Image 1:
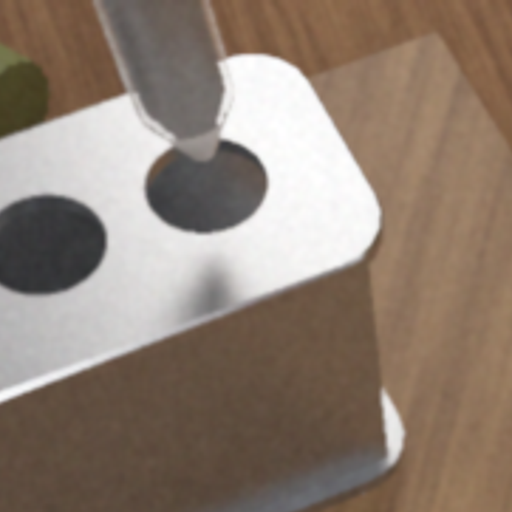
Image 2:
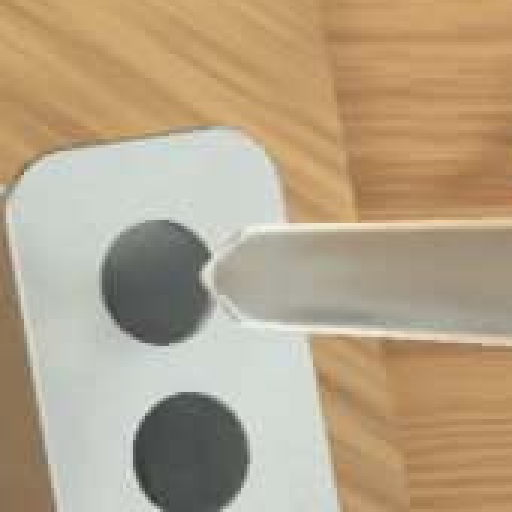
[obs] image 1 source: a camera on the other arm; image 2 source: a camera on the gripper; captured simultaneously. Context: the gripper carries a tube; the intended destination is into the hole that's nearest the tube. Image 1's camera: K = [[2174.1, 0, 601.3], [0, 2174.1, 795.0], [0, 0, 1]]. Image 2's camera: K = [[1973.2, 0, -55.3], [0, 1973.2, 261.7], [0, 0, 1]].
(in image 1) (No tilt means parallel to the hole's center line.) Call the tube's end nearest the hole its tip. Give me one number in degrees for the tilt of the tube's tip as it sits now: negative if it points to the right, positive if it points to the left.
-5°
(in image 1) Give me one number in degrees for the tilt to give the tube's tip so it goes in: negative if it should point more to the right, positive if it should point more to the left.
+5°
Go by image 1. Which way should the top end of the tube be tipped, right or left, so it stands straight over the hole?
It should be tipped right.
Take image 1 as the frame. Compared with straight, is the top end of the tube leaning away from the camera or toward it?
Toward
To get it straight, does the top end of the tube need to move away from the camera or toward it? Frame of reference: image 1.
Away
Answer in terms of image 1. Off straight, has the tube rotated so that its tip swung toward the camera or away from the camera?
Away from the camera
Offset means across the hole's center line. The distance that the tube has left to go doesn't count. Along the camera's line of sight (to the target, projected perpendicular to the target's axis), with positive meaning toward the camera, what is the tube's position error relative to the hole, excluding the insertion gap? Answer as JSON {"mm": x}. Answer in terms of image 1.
{"mm": 2.4}
